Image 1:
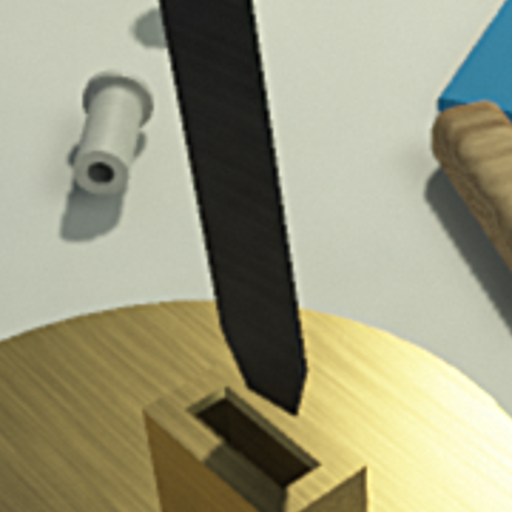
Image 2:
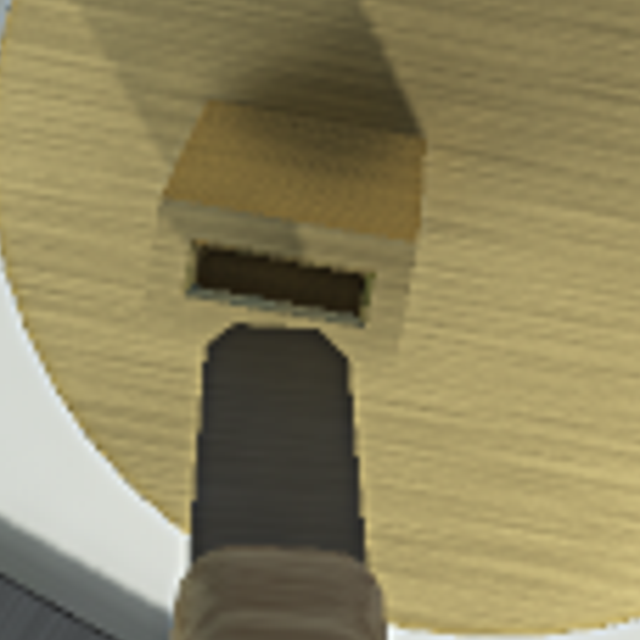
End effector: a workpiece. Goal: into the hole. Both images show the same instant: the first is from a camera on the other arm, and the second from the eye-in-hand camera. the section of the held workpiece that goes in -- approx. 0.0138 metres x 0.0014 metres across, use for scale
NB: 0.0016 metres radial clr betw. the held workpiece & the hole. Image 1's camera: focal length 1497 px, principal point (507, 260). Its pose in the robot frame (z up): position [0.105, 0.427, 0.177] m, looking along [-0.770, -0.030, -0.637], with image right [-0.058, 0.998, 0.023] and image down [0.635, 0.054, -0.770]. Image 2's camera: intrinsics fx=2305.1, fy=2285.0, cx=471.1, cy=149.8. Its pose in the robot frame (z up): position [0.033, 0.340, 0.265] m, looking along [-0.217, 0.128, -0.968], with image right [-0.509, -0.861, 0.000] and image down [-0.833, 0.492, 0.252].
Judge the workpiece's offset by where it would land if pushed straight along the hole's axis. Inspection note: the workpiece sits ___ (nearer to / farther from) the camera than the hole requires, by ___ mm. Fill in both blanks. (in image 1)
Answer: Farther from, 2.7 mm

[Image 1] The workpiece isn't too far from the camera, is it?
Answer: Yes, it is.

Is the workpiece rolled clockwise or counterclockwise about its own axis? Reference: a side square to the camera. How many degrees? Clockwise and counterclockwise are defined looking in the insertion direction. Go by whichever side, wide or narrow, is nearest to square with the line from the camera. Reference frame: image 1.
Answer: 36° counterclockwise

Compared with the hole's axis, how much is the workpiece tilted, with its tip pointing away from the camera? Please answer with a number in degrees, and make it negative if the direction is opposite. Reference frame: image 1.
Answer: -4

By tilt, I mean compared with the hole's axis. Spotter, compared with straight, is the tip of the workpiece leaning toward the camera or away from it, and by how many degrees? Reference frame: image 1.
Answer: Toward the camera, 4°

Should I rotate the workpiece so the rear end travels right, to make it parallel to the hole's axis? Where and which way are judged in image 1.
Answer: yes

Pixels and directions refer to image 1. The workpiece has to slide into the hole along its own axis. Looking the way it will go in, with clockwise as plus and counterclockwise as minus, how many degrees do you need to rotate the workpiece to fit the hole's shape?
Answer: +4°

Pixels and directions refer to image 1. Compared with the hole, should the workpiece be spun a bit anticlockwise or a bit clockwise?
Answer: clockwise
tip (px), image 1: (272, 401)
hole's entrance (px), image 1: (252, 436)
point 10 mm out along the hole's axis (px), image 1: (244, 376)
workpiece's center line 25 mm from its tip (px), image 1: (243, 231)
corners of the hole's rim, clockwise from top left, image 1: (194, 409), (224, 391), (312, 464), (281, 484)
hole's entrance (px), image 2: (278, 283)
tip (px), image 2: (276, 329)
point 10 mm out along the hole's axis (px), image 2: (269, 315)
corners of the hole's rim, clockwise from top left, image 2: (197, 247), (366, 277), (358, 319), (190, 289)
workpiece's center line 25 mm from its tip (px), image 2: (276, 425)
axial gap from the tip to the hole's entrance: 2.7 mm
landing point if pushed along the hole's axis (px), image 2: (278, 320)
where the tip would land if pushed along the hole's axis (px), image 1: (274, 417)
